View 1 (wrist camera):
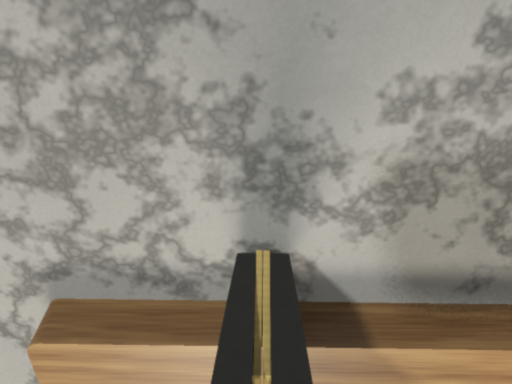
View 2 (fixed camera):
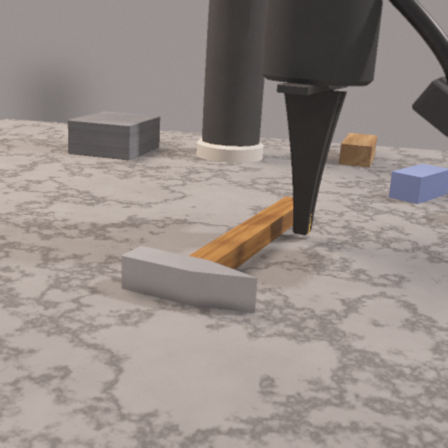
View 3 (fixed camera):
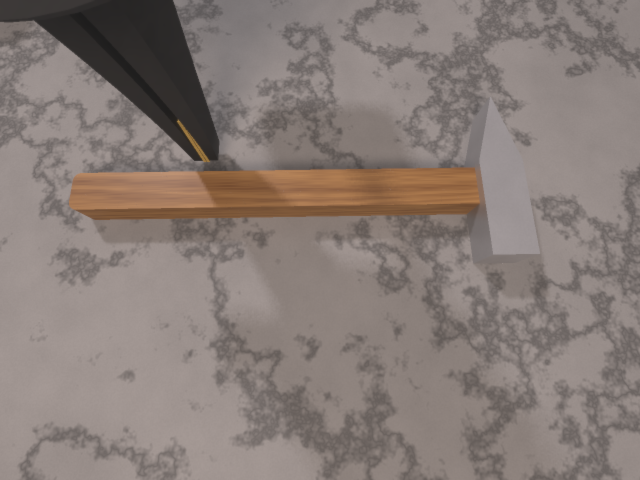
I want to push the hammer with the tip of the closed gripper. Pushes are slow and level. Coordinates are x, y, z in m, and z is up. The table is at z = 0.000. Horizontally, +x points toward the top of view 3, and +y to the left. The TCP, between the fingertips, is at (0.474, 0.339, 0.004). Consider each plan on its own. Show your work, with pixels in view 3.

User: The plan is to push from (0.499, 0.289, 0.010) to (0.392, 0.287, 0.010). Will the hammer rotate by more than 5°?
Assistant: Center of mass: (464, 194)
Path: (297, 108) to (297, 298)
Looking along the push, its line passes 0.088 m right of the center of mass.
Pushing on the right turns it counterclockwise.
Answer: Yes.

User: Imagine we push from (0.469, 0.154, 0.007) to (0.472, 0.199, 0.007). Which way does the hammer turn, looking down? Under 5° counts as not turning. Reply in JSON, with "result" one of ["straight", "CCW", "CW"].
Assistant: Center of mass: (464, 194)
Path: (541, 158) to (459, 153)
Looking along the push, its line passes 0.026 m right of the center of mass.
Pushing on the right turns it counterclockwise.
Answer: {"result": "CCW"}

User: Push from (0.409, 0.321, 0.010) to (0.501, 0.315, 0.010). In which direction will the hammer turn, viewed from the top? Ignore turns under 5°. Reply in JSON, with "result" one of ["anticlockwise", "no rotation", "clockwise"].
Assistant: Center of mass: (464, 194)
Path: (230, 264) to (251, 103)
Looking along the push, its line passes 0.118 m left of the center of mass.
Pushing on the left turns it clockwise.
Answer: {"result": "clockwise"}

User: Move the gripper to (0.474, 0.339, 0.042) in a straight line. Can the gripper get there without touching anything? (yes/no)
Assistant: Path of the gripper's tip: (207, 152) to (182, 111)
Height above the table: 0.004 m to 0.042 m
Nothing is in the way.
Answer: yes

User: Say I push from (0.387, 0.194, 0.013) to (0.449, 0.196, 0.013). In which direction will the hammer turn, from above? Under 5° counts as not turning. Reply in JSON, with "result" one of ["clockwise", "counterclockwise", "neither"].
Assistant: Center of mass: (464, 194)
Path: (490, 307) to (473, 187)
Looking along the push, its line passes 0.005 m right of the center of mass.
Pushing on the right turns it counterclockwise.
Answer: {"result": "counterclockwise"}
